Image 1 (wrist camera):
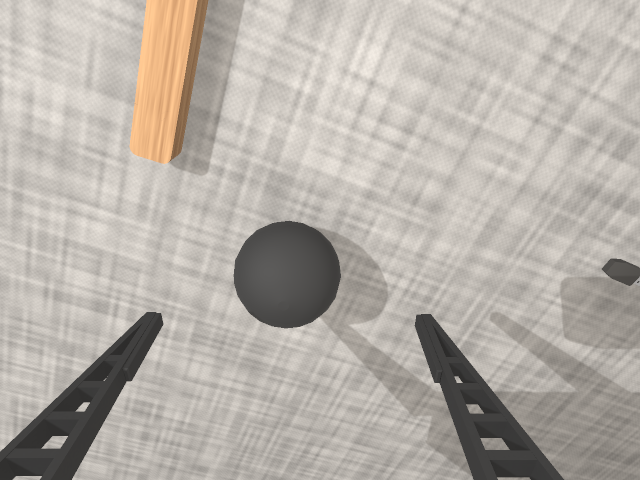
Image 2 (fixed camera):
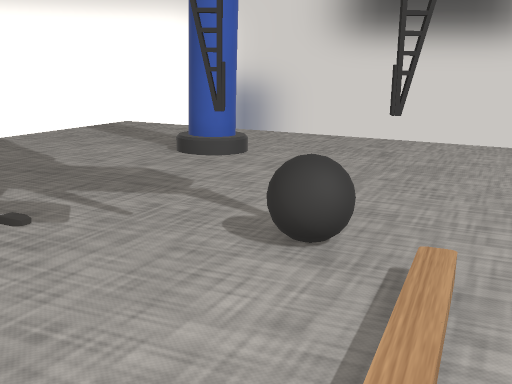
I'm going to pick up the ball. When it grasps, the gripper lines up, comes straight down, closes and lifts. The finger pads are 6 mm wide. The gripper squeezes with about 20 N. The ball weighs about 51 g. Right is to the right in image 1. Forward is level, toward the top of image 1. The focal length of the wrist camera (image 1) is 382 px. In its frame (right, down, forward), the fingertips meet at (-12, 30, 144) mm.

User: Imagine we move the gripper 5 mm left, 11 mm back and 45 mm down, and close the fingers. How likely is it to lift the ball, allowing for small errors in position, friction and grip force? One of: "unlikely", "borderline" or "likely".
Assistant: borderline

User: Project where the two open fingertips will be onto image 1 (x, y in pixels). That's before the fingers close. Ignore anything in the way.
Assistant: (189, 277) and (381, 279)

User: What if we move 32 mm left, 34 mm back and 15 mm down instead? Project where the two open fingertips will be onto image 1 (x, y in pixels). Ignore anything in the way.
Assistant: (116, 358) and (327, 359)

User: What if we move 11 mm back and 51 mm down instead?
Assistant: (203, 272) and (390, 274)
